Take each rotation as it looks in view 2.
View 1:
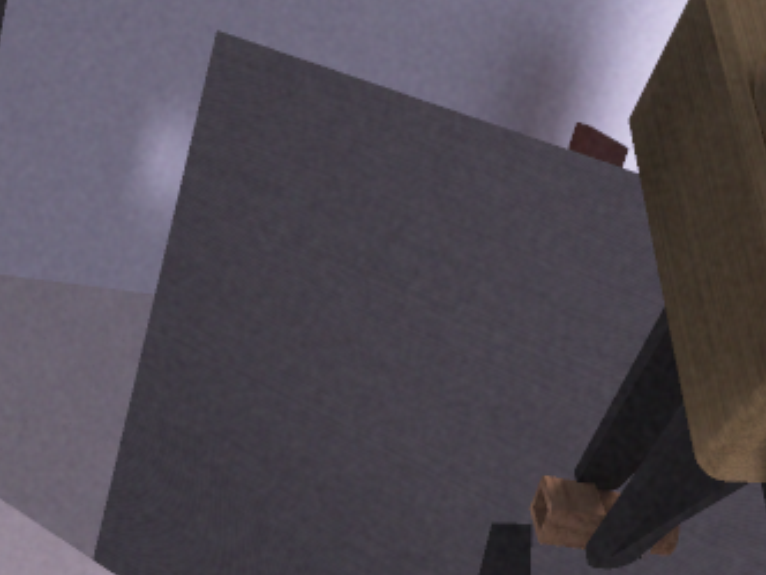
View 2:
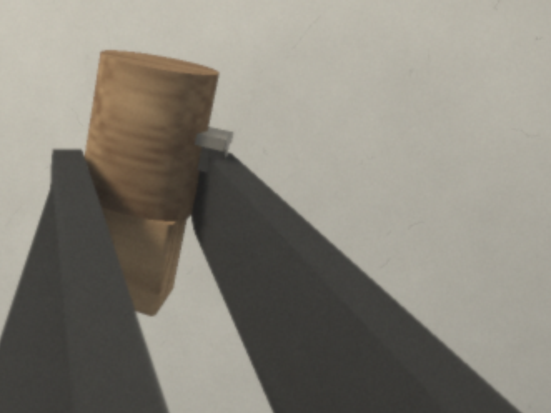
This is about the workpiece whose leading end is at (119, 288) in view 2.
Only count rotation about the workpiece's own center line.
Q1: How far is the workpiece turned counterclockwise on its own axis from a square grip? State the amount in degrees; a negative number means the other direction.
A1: -26.6
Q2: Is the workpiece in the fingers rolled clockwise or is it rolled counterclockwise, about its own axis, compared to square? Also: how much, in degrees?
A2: 26.6° clockwise
